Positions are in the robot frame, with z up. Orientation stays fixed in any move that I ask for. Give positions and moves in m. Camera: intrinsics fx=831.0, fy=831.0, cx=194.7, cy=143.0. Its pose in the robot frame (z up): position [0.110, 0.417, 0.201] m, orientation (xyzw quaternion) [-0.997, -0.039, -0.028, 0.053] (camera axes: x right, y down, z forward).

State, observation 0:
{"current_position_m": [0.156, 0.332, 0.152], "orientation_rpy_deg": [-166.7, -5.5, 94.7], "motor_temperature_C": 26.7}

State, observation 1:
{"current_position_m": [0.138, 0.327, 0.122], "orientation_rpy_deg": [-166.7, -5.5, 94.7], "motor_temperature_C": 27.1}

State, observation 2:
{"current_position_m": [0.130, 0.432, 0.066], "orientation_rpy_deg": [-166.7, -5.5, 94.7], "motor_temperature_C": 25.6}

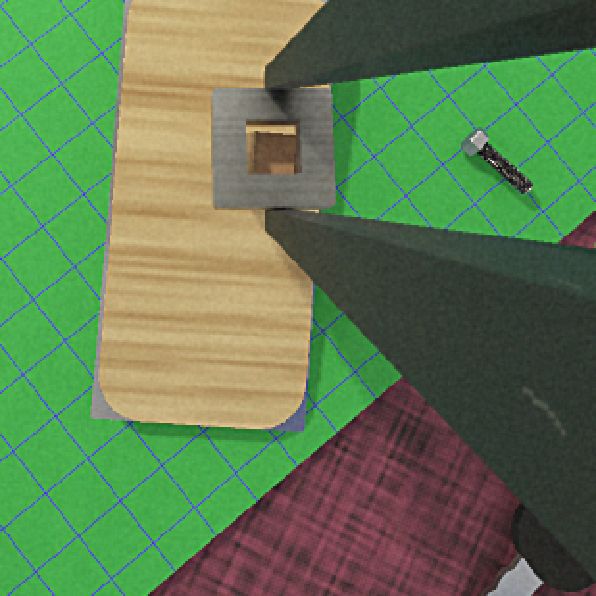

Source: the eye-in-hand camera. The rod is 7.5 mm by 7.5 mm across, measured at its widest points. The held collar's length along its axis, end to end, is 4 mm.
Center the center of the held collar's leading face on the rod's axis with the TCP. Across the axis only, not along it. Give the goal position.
[0.131, 0.432, 0.066]
